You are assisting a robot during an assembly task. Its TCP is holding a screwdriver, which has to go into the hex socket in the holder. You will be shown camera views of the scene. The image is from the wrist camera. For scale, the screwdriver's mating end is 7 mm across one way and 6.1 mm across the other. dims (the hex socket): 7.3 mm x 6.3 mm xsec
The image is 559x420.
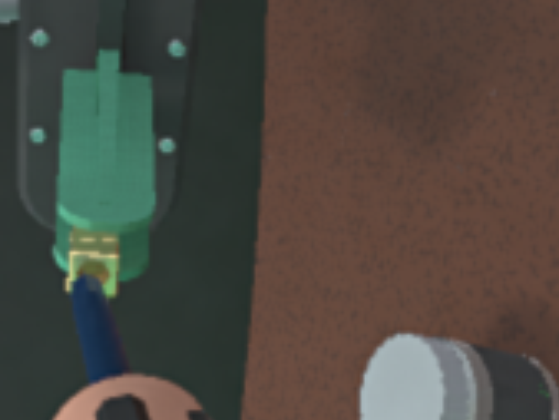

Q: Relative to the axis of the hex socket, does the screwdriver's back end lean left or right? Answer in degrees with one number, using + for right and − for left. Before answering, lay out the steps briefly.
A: Tip at (86, 288)
30 mm back along its center line: (104, 354)
If it were straight, that would be at (83, 352)
The difference has a component of 21.2 px right
At about 6.0 px/mm, that's 21.2 / 6.0 = 3.5 mm
Its back end leans asin(3.5 / 30) = 7° that way, so its tip points left
Answer: +7

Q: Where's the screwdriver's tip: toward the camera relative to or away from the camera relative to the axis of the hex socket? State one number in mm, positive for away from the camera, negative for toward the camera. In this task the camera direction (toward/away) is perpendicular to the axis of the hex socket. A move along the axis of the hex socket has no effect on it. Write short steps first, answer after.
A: Tip at (86, 288), hex socket at (93, 274)
Gap along the axis ≈ 8.0 mm
Pushed straight in, it lands at (86, 274)
Its miss has a component of 0.4 px away from the camera
Scale that way ≈ 4.53 px/mm
Offset = 0.4 / 4.53 = 0.1 mm
Answer: +0.1

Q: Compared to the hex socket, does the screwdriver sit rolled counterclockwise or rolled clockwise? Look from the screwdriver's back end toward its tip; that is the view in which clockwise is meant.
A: Clockwise

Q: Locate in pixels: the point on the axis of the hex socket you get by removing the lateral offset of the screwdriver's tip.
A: (93, 288)

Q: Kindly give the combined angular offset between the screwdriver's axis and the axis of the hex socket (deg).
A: 7
